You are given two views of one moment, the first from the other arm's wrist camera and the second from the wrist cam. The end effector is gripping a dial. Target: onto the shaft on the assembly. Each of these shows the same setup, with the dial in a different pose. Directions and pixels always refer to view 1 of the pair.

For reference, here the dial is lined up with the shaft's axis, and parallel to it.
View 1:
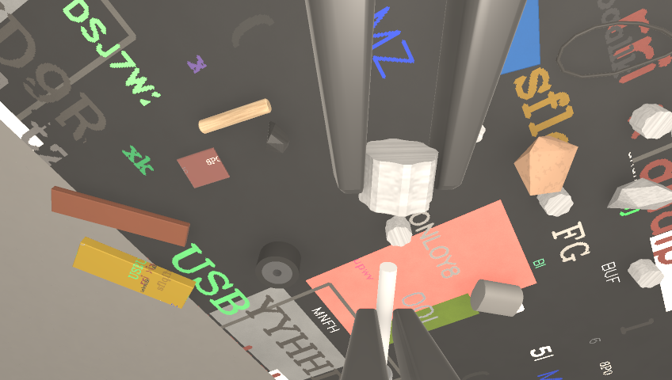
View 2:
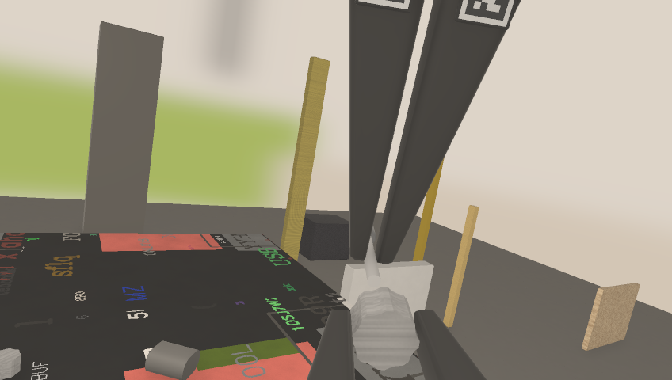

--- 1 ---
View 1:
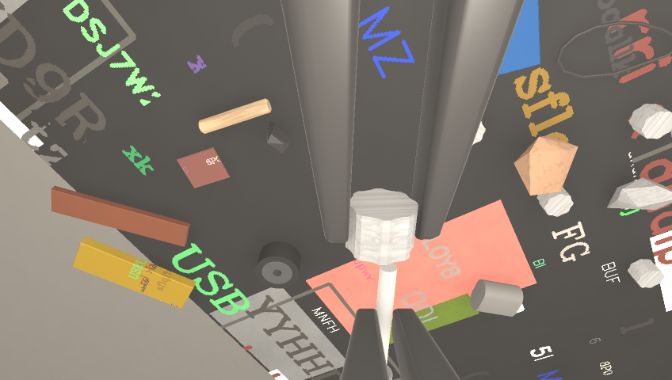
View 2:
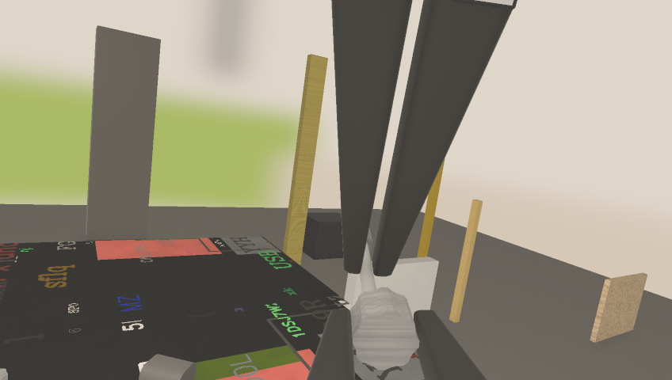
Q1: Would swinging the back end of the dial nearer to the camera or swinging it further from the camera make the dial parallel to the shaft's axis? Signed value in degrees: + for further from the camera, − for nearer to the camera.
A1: 0

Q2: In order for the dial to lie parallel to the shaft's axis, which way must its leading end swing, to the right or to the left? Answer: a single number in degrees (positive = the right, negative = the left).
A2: 0

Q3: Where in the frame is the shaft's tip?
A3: (388, 266)

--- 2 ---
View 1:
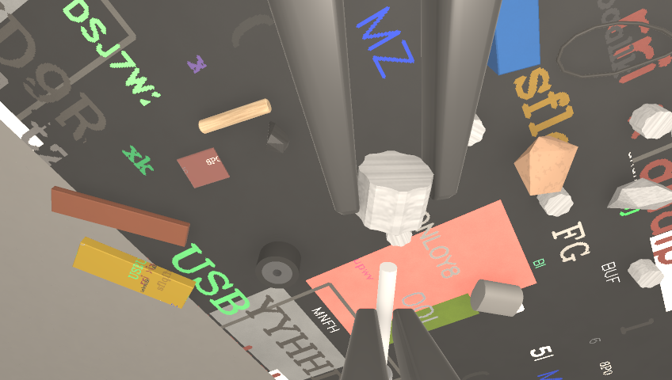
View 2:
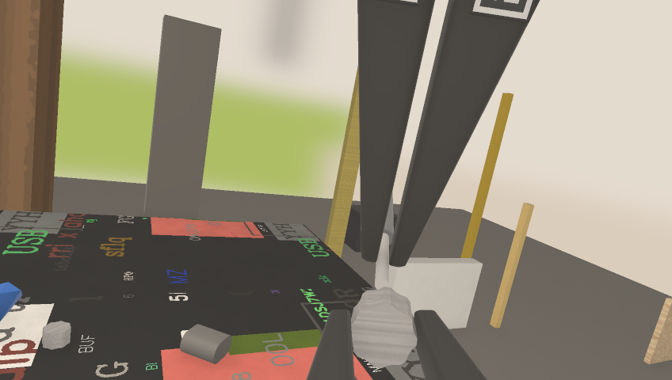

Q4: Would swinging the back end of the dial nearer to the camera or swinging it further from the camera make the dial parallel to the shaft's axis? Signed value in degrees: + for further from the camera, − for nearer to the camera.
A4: +9

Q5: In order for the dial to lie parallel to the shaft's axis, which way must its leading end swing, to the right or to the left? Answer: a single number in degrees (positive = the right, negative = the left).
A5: +4

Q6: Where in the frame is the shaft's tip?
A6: (388, 266)
